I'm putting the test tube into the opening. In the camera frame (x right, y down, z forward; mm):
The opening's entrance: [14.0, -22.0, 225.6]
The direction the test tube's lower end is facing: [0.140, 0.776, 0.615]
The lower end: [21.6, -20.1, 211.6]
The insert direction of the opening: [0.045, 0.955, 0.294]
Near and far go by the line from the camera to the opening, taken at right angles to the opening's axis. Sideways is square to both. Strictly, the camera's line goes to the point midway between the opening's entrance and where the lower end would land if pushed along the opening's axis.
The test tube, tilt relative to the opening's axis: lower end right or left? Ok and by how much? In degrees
4 deg right

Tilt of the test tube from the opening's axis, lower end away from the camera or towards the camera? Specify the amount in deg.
21 deg away

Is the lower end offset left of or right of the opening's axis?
Right

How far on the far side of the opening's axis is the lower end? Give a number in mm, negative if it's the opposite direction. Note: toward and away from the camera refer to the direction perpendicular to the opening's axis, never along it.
-13
